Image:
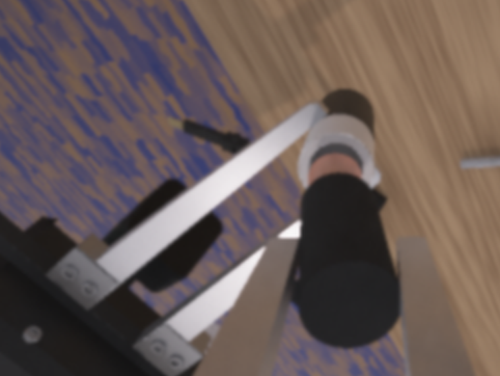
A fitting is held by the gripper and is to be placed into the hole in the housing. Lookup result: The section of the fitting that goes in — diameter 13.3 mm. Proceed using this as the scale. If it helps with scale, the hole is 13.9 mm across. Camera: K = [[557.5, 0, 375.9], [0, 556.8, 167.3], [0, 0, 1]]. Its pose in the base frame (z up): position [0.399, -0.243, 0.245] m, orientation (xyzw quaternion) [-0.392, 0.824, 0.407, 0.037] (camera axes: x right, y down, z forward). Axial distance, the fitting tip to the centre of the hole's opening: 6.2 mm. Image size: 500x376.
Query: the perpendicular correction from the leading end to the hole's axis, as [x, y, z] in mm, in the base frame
[-0.1, 0.1, 0.0]
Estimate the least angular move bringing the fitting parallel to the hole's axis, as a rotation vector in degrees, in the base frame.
[-4, 5, 3]
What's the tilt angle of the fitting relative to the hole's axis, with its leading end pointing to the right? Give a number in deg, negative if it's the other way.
-6.6
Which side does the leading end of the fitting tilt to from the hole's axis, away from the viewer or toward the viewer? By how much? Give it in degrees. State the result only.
0.3 degrees toward
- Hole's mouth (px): (336, 169)
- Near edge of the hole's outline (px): (340, 144)
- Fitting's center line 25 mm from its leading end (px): (340, 225)
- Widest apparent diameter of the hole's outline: 54 px
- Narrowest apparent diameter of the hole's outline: 50 px
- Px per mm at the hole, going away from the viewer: 3.6
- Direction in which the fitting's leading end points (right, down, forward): [-0.12, -0.37, 0.92]
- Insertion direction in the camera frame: [-0.01, -0.35, 0.94]
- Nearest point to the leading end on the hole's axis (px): (334, 178)
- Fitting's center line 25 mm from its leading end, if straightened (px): (326, 223)
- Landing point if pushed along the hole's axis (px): (336, 169)
